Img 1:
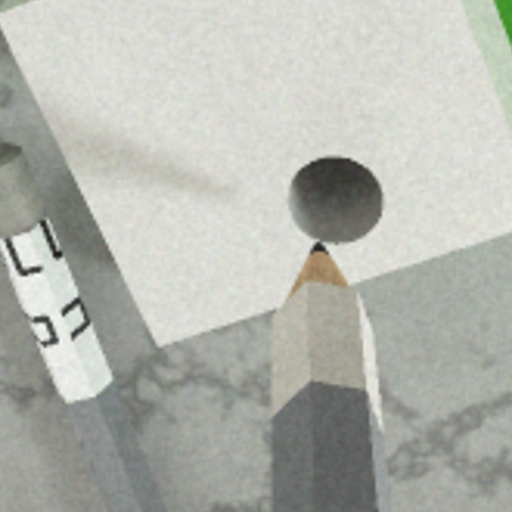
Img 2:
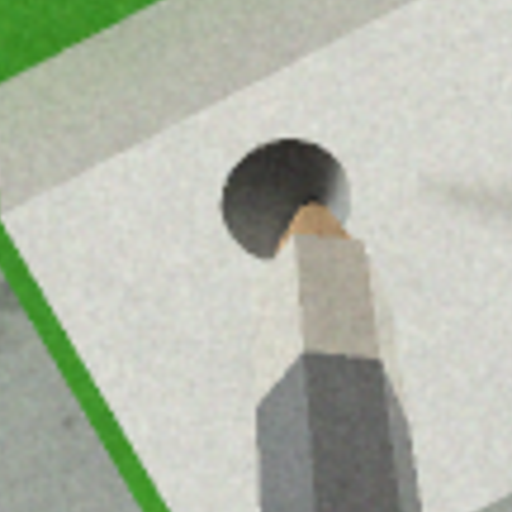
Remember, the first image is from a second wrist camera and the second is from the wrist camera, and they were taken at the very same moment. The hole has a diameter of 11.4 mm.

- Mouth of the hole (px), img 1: (335, 200)
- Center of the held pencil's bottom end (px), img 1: (318, 246)
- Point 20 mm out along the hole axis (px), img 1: (322, 277)
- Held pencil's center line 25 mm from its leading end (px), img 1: (324, 350)
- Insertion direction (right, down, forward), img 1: [0.09, -0.43, 0.90]
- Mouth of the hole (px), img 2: (286, 201)
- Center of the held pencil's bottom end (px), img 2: (311, 200)
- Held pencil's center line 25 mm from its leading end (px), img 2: (323, 325)
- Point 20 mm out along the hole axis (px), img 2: (317, 291)
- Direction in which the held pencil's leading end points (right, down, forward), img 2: [-0.04, -0.33, 0.94]
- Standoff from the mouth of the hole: 6.9 mm
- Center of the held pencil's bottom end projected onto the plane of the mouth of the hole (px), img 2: (301, 171)
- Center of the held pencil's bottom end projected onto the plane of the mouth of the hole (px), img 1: (322, 220)
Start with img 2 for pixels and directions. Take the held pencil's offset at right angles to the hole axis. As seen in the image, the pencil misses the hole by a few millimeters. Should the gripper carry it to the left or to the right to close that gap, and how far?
To the left, 2.1 mm
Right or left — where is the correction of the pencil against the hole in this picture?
Left
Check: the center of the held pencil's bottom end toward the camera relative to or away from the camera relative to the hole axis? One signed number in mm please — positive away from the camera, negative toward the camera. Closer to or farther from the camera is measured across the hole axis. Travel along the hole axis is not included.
-2.2
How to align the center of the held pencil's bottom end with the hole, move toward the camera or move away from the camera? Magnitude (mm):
Away, 2.2 mm
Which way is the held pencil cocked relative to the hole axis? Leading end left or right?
Right
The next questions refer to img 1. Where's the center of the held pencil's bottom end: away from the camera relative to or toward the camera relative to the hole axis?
Away
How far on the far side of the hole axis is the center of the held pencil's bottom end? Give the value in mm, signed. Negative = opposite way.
2.8
